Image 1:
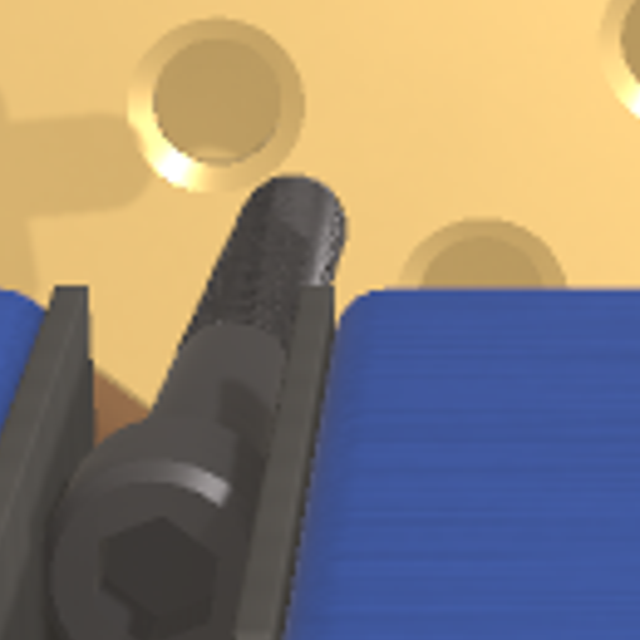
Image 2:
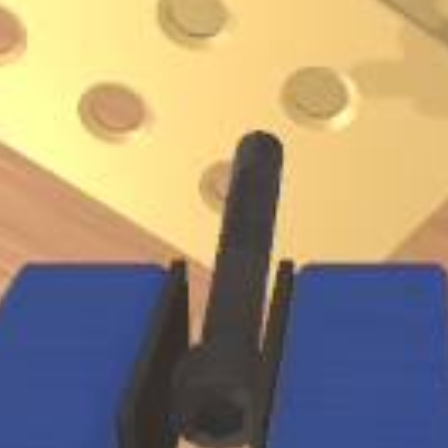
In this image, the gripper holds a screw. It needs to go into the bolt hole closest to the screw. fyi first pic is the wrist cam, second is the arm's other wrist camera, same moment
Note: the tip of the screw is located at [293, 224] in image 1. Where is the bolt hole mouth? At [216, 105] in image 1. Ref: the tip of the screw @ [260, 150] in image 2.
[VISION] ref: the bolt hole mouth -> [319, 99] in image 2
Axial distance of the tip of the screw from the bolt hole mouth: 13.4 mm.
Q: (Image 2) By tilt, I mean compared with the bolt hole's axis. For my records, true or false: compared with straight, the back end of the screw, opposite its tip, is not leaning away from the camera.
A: True

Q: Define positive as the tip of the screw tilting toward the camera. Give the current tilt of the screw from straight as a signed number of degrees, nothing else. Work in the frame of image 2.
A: -4

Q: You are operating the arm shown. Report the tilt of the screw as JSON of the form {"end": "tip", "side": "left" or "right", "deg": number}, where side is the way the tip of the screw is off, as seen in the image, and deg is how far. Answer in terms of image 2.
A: {"end": "tip", "side": "left", "deg": 4}

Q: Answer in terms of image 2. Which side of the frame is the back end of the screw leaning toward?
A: Right

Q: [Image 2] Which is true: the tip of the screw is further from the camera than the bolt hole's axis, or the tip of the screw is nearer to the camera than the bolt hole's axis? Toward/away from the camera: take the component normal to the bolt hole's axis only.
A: Nearer

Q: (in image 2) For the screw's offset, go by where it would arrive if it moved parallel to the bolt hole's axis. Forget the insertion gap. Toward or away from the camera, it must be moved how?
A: Away from the camera
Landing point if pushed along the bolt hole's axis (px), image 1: [305, 153]
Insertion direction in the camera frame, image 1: [-0.06, -0.05, 1.00]
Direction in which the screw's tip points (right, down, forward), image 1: [0.02, -0.10, 0.99]
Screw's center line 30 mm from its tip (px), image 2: [228, 355]
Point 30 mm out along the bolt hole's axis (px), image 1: [160, 276]
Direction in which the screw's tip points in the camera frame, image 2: [-0.02, -0.42, 0.91]
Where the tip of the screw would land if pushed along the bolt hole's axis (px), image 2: [279, 79]
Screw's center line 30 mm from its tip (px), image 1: [187, 496]
